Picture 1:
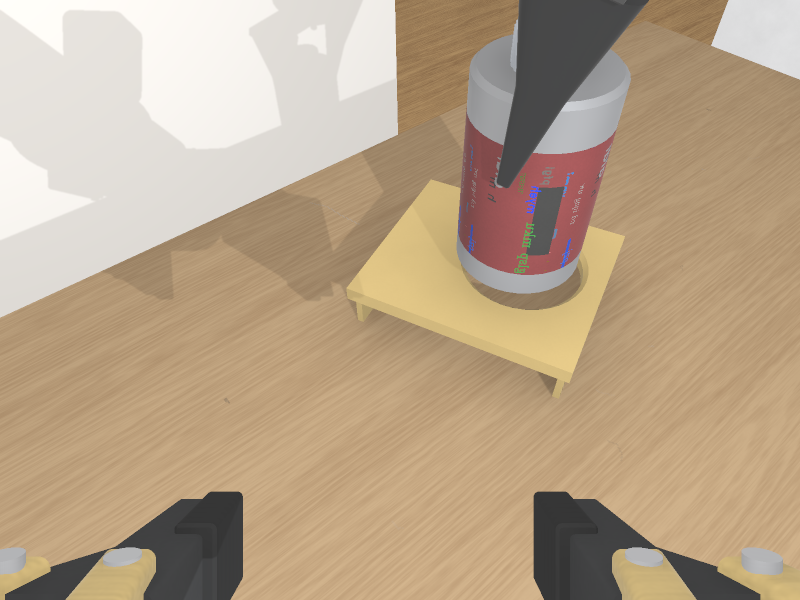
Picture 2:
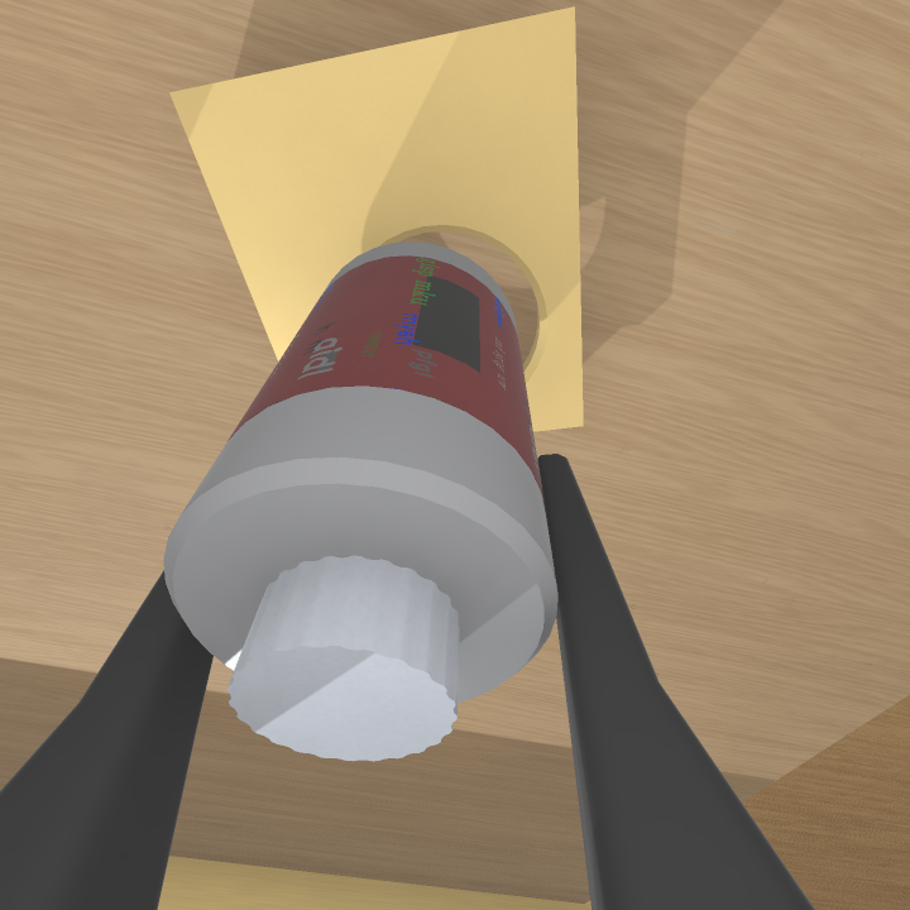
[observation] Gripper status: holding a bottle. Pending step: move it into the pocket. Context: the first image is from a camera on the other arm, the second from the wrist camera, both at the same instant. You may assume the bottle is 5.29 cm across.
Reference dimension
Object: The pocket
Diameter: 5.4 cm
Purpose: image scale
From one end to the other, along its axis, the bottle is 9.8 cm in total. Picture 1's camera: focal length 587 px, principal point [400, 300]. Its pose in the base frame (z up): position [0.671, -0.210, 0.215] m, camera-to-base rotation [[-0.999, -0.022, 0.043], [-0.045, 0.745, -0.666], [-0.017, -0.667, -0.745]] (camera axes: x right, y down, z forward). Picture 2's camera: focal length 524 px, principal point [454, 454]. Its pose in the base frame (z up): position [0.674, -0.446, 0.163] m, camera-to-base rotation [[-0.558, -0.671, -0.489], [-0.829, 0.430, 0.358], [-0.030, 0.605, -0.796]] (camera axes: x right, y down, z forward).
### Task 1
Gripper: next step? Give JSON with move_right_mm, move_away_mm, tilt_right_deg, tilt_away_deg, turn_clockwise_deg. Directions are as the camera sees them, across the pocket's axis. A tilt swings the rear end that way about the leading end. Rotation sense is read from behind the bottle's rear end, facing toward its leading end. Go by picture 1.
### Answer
{"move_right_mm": 4.2, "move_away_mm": 5.6, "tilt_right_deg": 0, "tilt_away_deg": 0, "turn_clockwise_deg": 0}
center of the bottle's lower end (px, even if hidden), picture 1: [516, 252]
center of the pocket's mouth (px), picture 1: [523, 262]
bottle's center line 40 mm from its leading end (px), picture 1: [529, 178]
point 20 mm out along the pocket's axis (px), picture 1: [530, 229]
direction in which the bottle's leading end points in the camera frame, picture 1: [0.02, 0.67, 0.74]
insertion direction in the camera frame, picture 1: [0.02, 0.67, 0.74]
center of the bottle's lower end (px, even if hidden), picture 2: [417, 343]
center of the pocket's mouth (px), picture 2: [444, 333]
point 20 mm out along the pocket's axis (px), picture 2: [440, 366]
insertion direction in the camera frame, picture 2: [0.03, -0.60, 0.80]
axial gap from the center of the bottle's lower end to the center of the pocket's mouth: 10.4 mm
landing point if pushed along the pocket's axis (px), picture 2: [420, 327]
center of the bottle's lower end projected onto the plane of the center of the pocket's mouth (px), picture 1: [513, 269]
